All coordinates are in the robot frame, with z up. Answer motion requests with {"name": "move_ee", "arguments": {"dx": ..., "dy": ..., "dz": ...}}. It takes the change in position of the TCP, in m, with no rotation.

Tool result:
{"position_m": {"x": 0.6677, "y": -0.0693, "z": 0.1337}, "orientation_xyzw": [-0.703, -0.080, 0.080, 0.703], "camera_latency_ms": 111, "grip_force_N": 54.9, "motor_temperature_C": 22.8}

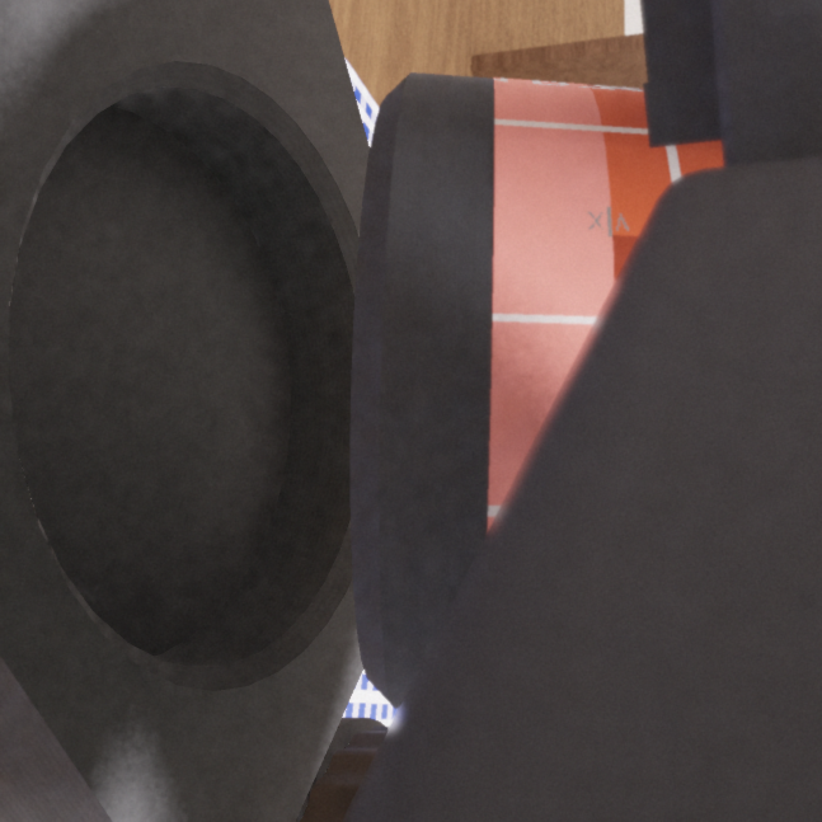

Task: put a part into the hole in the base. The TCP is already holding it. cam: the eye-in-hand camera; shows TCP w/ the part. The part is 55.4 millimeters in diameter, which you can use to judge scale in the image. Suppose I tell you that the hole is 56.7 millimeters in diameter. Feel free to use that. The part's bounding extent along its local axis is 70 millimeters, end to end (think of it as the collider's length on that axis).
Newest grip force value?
54.9 N
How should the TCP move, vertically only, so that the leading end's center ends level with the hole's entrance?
{"name": "move_ee", "arguments": {"dx": 0.0000, "dy": 0.0000, "dz": -0.0164}}
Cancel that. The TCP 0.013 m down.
{"name": "move_ee", "arguments": {"dx": 0.0000, "dy": 0.0000, "dz": -0.0130}}
